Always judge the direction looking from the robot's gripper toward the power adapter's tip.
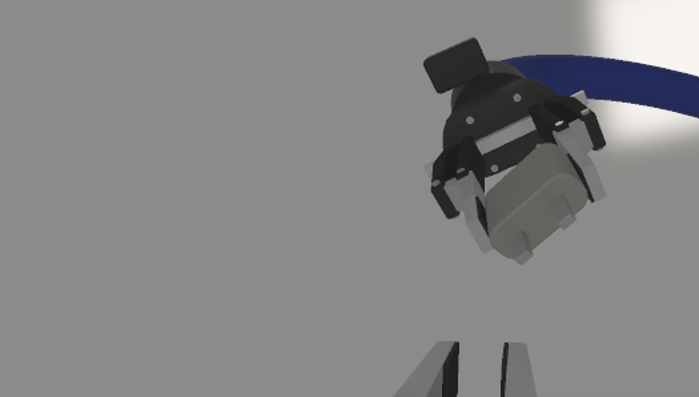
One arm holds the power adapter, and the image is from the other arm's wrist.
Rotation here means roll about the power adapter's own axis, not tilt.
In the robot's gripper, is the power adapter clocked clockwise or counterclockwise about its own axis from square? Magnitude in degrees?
20 degrees clockwise
